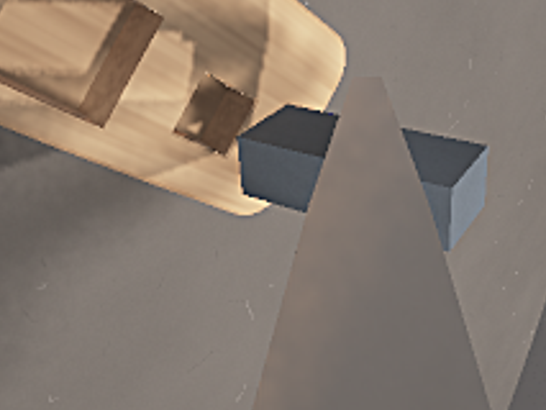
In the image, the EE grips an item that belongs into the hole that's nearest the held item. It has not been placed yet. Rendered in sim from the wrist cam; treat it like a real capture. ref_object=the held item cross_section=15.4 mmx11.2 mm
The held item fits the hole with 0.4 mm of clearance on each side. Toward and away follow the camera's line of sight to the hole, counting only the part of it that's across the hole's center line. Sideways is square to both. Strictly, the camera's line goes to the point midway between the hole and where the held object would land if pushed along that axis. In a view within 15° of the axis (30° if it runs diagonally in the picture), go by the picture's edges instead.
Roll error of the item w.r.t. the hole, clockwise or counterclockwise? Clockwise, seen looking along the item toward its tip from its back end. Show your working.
Across its tip, its midline runs from (263, 119) to (267, 175)
Matched to the hole, that would run from (274, 118) to (255, 178)
So it's rolled about 39° counterclockwise
Answer: counterclockwise
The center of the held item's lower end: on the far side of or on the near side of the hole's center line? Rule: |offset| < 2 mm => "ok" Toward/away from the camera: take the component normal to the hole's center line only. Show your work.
Tip at (265, 148), hole at (216, 116)
Gap along the axis ≈ 10.7 mm
Pushed straight in, it lands at (225, 125)
Its miss has a component of 11.4 px to the far side
Scale that way ≈ 3.52 px/mm
Offset = 11.4 / 3.52 = 3.2 mm
Answer: far side
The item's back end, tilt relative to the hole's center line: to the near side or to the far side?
far side
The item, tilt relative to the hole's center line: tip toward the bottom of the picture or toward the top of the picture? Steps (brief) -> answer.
Tip at (265, 148)
30 mm back along its center line: (419, 185)
If it were straight, that would be at (398, 223)
The difference has a component of 43.5 px toward the top of the picture
At about 6.28 px/mm, that's 43.5 / 6.28 = 6.9 mm
Its back end leans asin(6.9 / 30) = 13° that way, so its tip points toward the bottom of the picture
Answer: down
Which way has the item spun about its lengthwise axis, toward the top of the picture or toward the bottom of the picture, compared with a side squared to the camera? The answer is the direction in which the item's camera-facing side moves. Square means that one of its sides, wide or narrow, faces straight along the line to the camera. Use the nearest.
down
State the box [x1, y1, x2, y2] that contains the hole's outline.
[173, 72, 256, 157]
